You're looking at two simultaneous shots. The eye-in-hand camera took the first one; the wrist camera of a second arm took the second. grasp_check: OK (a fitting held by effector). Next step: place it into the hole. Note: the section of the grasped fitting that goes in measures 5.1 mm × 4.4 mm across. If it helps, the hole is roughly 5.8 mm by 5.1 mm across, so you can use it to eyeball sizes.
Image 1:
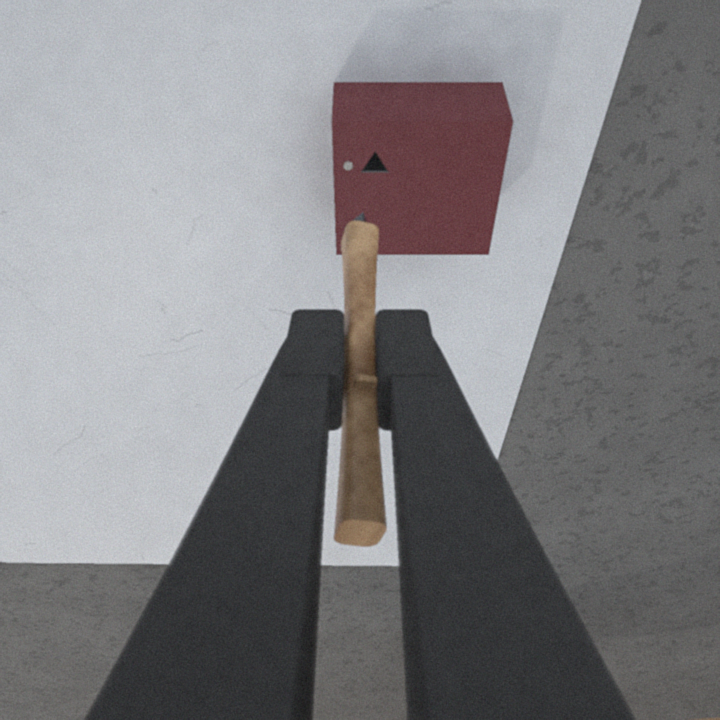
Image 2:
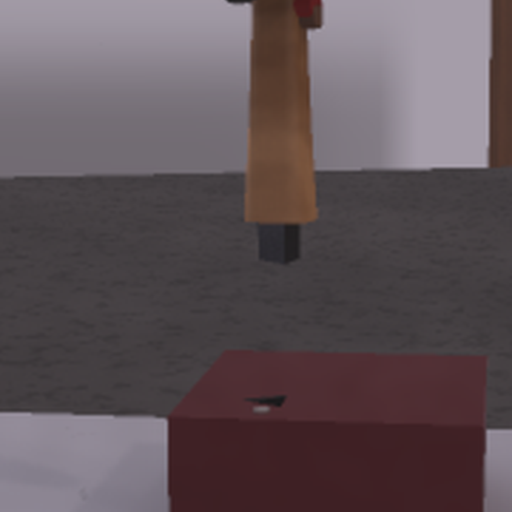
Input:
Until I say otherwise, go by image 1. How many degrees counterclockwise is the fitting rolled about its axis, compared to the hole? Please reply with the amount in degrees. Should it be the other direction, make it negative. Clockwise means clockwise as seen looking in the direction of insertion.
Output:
-14.3

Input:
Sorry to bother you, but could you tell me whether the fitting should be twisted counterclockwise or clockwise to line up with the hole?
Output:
Counterclockwise

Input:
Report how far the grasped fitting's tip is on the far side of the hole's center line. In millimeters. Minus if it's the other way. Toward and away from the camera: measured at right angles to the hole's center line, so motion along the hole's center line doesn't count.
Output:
2
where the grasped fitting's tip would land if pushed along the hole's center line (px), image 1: (359, 173)
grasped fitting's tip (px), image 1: (359, 222)
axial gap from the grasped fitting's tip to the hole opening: 18 mm
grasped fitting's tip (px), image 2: (280, 261)
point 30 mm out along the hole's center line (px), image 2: (267, 157)
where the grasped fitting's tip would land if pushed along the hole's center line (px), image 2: (281, 407)
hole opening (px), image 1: (374, 165)
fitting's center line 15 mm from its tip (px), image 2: (280, 135)

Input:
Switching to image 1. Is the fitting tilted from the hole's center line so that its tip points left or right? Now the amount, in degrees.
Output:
0.0°
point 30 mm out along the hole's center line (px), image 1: (377, 251)
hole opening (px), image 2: (269, 400)
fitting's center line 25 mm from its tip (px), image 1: (359, 305)
